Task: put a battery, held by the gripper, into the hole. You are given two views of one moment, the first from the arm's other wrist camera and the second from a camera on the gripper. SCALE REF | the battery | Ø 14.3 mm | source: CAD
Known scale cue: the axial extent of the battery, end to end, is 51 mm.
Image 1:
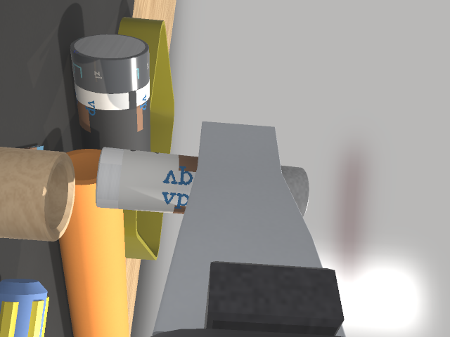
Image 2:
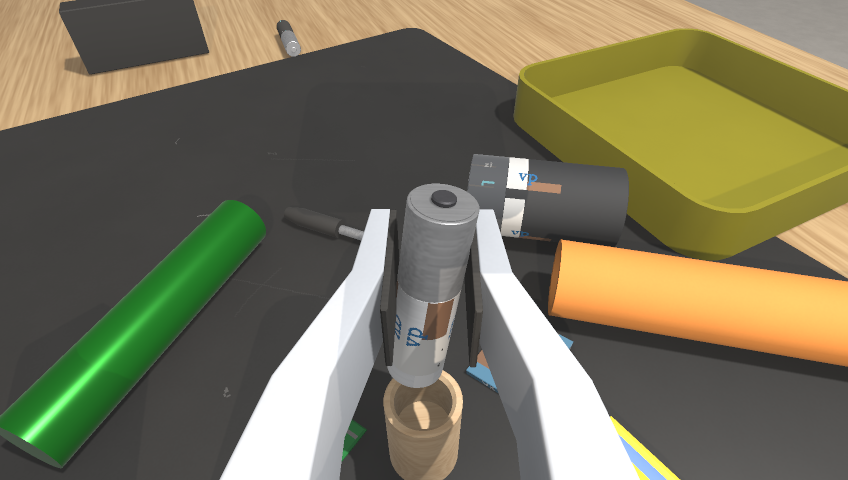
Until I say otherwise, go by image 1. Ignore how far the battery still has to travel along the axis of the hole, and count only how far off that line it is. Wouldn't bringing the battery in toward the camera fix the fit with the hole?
Yes
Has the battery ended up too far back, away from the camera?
Yes
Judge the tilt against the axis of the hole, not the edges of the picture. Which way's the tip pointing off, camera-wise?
Toward the camera.
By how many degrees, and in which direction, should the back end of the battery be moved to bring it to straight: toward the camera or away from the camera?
9°, toward the camera
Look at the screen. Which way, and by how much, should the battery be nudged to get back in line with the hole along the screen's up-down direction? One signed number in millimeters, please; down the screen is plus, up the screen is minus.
+5 mm
